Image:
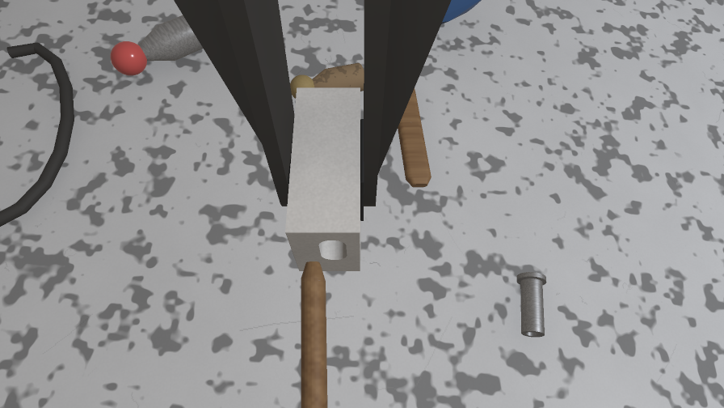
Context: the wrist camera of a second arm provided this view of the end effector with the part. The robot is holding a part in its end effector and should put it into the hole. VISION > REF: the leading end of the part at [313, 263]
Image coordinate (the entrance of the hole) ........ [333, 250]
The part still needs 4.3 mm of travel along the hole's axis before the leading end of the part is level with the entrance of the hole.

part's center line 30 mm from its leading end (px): [314, 393]
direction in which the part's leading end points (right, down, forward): [-0.04, -0.96, 0.28]
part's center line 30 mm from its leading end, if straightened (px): [307, 393]
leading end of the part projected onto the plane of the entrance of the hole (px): [314, 247]

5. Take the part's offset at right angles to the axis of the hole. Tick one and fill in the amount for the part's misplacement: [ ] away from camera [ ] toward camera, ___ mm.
Toward camera, 1.5 mm

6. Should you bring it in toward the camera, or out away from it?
Out away from it

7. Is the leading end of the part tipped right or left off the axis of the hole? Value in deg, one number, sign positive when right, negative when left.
-3.0

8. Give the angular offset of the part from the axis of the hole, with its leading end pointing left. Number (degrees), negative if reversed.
3.0

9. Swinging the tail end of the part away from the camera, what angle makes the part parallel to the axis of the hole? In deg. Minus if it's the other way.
-10.2

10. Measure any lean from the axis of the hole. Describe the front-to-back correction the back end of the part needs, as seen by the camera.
Leaning toward the camera

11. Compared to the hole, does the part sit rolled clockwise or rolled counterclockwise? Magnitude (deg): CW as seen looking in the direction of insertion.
clockwise, 0.1 degrees
